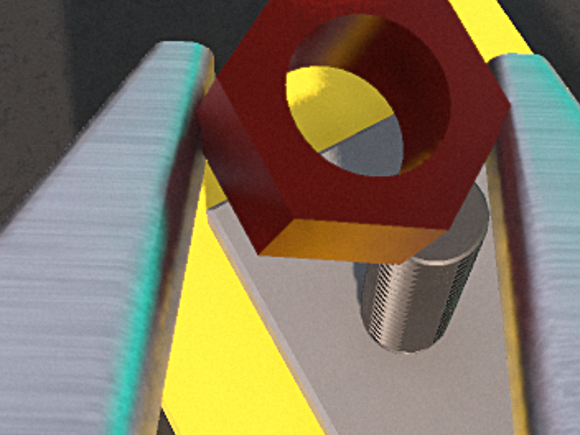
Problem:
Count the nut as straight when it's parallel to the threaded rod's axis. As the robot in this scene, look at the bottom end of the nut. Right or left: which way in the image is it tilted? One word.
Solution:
left

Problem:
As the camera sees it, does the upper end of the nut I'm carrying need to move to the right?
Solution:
No

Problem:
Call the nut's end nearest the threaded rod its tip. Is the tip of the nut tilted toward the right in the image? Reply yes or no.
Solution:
no

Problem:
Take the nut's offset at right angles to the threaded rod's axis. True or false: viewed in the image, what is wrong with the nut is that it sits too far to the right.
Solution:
False

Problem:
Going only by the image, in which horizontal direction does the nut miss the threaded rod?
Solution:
Leftward

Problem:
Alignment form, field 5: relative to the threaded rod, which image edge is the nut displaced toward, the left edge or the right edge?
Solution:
Left edge

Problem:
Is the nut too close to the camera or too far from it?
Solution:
Too close

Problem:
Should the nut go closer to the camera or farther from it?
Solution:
Farther
